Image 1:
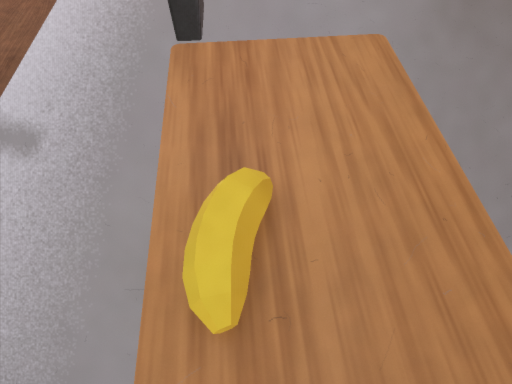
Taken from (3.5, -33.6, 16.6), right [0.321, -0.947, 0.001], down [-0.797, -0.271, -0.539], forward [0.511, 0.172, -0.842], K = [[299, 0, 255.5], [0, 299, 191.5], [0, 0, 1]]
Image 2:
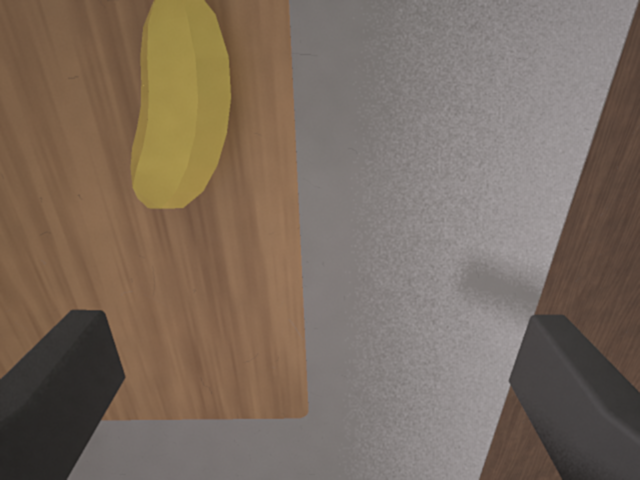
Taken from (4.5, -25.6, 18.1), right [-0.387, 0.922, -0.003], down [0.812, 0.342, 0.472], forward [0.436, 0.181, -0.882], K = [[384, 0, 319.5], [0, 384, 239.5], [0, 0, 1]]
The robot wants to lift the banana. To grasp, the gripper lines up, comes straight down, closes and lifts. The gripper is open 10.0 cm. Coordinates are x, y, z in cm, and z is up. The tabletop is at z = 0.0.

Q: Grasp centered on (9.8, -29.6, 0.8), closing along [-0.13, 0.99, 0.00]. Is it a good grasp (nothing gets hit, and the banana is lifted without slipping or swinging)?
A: Yes.
